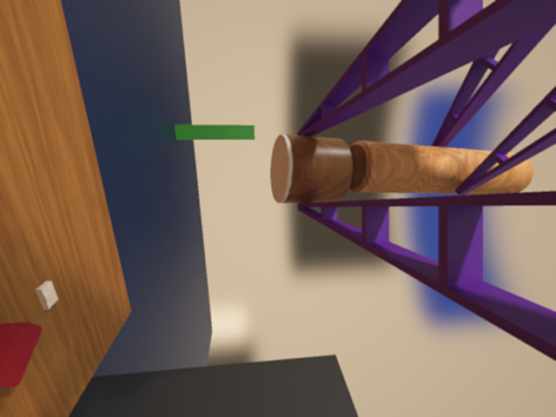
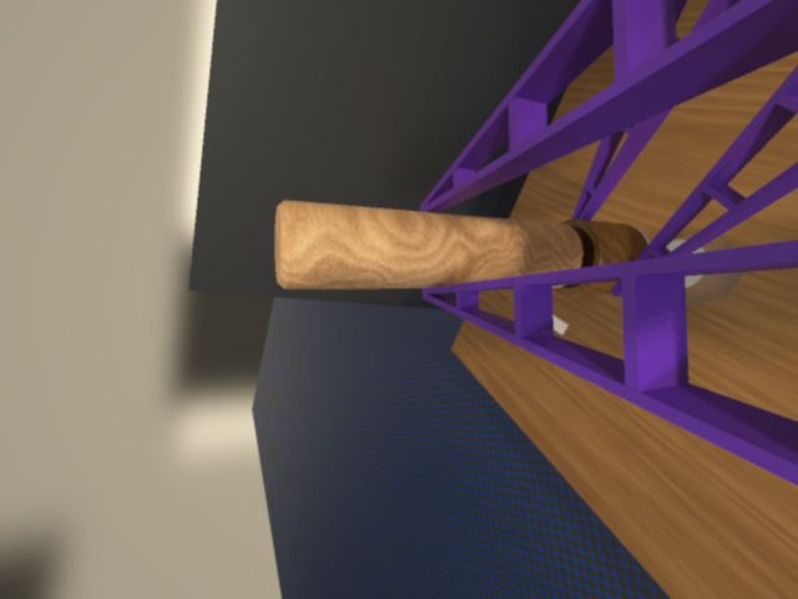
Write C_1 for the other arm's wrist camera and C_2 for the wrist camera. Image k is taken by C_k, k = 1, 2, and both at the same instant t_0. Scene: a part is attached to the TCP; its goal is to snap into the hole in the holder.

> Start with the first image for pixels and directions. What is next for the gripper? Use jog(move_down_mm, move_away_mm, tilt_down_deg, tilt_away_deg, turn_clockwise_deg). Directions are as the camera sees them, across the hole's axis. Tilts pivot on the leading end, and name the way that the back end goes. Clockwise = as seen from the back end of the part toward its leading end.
jog(3.3, 2.4, 0, 0, 0)
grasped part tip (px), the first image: (353,166)
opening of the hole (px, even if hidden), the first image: (335,171)
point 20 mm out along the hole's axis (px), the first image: (366,173)
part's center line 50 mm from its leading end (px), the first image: (424,170)
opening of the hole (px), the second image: (567,257)
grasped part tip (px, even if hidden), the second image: (559,256)
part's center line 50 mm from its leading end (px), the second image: (466,252)
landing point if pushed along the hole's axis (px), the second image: (574,256)
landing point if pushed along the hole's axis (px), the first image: (338,165)
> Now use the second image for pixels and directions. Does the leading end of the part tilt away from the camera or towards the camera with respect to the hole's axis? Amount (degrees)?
0 degrees
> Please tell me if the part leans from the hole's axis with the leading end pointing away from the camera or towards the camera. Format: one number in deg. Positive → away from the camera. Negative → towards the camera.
0
